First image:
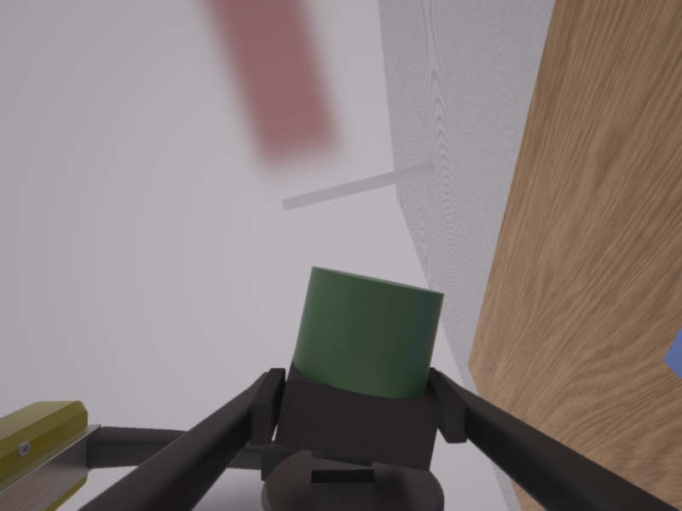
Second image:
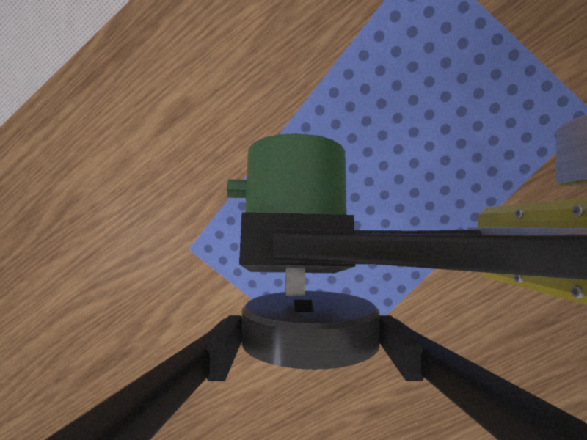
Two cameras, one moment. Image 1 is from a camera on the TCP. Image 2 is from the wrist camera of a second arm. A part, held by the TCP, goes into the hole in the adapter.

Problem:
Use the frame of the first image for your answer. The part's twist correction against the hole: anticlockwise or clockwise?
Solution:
The twist correction is clockwise.

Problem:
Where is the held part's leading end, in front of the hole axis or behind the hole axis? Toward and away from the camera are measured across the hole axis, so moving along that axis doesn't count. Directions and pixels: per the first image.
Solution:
behind

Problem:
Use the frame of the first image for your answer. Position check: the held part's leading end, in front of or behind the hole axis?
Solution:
behind

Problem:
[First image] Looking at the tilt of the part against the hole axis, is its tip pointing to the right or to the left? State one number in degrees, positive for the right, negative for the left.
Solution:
-12

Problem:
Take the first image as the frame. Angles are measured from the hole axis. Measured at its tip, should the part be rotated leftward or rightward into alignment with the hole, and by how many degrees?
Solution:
Rightward, 12°

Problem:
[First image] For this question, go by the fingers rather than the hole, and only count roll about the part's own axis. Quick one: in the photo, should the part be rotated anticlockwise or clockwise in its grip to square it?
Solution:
It should be rotated clockwise in its grip.

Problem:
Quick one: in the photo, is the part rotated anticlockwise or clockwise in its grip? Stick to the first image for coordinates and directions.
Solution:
It's rotated anticlockwise in its grip.

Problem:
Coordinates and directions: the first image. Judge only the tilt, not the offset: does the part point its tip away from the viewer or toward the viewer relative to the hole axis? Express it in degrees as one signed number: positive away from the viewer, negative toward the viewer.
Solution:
1

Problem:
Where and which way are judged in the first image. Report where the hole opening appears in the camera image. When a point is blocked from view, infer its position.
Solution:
(343, 476)

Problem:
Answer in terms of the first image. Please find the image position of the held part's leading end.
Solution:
(340, 456)

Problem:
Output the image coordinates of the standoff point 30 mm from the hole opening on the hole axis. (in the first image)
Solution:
(343, 389)

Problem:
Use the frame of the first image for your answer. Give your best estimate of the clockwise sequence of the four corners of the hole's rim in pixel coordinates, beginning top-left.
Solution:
(311, 469), (374, 469), (376, 482), (310, 483)

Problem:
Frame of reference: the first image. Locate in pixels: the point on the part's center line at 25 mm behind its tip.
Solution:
(354, 388)

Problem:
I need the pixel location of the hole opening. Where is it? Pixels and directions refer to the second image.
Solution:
(303, 305)

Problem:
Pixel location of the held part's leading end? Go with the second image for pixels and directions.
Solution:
(294, 295)

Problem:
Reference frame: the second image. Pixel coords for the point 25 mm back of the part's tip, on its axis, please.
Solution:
(295, 239)

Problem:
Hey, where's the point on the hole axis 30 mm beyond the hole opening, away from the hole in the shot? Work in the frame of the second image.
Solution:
(303, 238)

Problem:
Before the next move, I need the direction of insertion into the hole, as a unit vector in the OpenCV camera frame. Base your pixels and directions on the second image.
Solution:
[0.00, 1.00, -0.02]

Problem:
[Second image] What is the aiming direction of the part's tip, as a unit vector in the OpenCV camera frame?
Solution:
[-0.01, 0.98, -0.22]

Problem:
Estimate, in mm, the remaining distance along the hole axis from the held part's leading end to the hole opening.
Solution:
5 mm

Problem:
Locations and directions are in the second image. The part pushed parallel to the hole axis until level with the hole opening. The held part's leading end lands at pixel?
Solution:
(294, 305)

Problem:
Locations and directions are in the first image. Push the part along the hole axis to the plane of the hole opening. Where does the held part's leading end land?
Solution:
(340, 469)

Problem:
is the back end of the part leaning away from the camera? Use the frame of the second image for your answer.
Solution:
yes

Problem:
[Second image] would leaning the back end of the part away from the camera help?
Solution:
no
